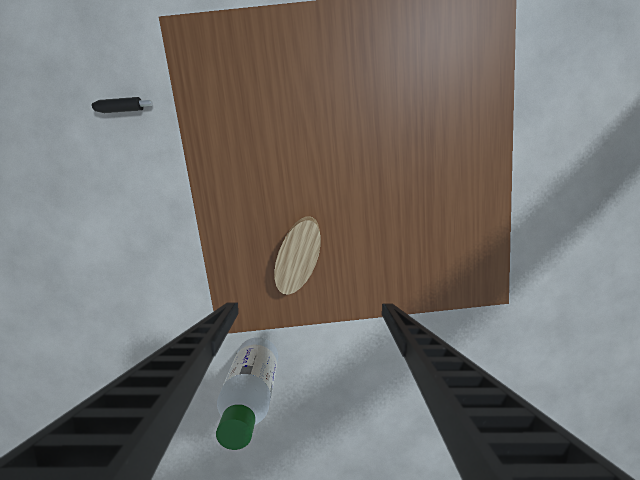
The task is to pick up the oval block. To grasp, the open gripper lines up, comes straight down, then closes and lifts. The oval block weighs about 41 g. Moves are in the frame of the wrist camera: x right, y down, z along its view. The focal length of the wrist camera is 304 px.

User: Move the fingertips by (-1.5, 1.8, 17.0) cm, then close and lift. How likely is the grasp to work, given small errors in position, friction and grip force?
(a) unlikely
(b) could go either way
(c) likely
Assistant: a
